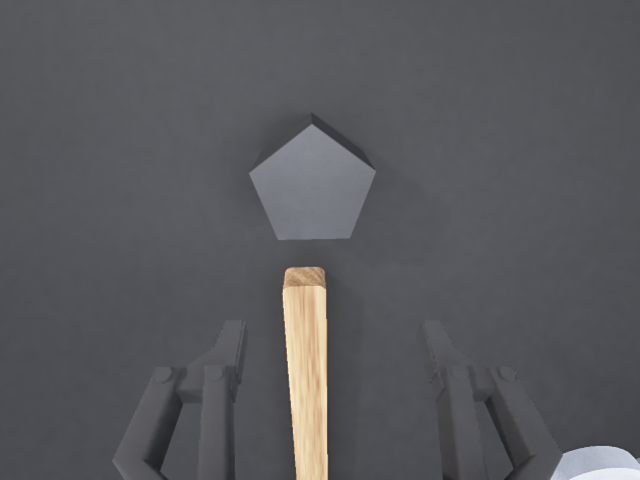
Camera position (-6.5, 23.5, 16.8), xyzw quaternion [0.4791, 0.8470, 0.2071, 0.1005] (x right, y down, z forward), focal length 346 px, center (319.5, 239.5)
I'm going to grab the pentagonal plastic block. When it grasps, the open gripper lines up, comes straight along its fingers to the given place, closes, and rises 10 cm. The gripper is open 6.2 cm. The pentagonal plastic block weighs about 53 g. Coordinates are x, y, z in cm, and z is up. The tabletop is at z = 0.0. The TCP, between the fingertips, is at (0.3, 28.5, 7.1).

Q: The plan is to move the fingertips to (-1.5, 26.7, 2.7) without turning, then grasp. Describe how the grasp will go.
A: It's held firmly, and lifts cleanly.

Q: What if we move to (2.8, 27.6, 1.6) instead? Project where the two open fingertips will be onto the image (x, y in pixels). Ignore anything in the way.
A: (226, 283) and (345, 284)

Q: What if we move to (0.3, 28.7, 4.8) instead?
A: (260, 292) and (406, 293)

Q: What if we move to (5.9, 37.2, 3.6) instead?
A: (350, 413) and (457, 412)

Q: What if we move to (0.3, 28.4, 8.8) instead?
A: (233, 362) and (429, 362)

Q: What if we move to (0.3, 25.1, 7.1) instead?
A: (152, 288) and (338, 289)
